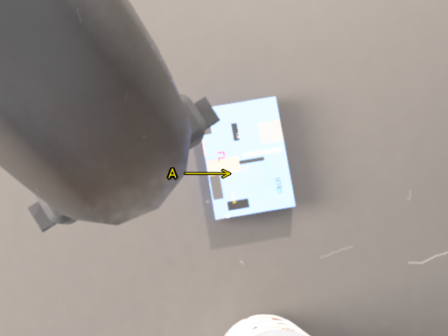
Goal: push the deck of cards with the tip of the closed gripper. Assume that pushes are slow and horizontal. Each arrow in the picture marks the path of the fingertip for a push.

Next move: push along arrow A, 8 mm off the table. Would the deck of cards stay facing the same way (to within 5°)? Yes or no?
No
